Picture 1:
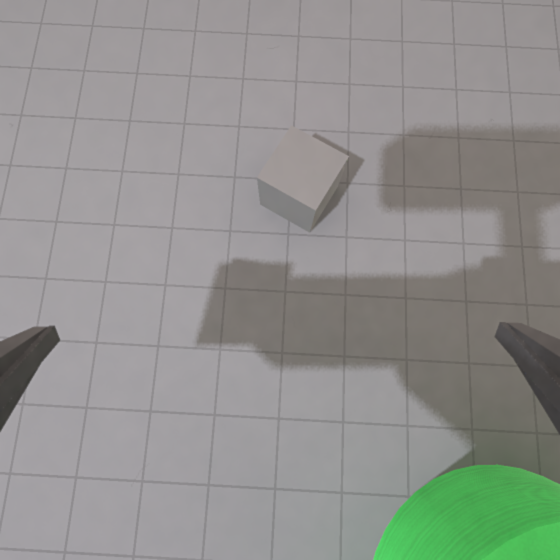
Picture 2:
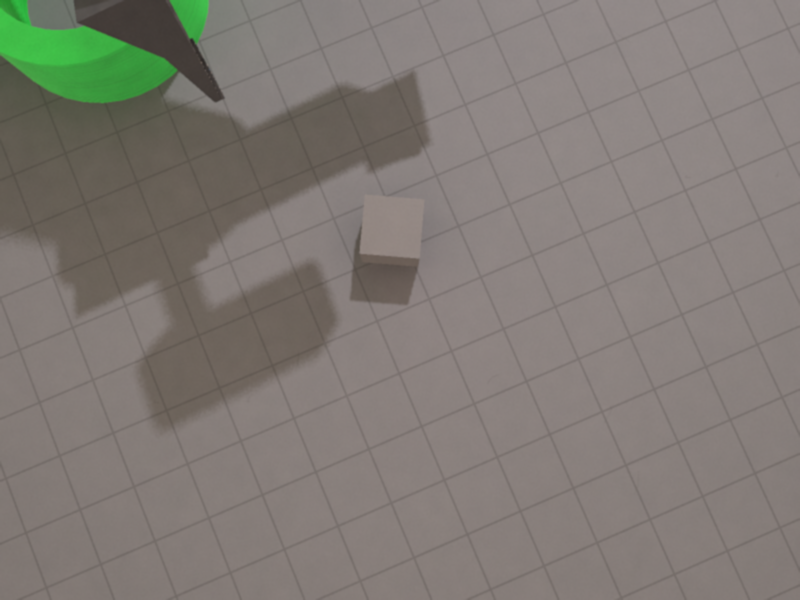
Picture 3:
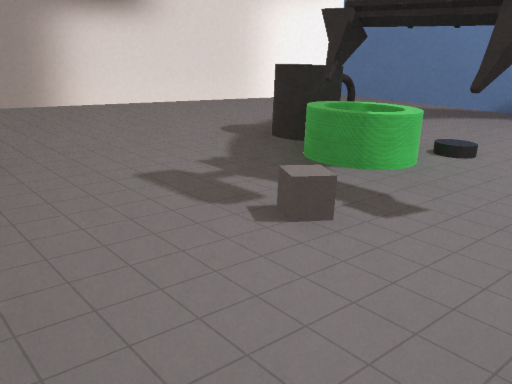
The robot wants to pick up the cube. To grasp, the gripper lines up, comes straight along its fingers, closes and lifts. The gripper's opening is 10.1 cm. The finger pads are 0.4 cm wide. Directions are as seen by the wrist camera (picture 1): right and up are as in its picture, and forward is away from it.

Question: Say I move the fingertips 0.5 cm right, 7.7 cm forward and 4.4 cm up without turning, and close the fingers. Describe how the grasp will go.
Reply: It slips out as the fingers close.

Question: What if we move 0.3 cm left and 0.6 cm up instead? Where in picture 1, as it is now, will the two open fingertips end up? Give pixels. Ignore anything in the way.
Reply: (44, 305) and (482, 302)

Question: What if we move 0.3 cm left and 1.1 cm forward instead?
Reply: (75, 326) and (460, 323)

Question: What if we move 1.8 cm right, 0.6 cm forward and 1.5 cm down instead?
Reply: (147, 388) and (553, 385)
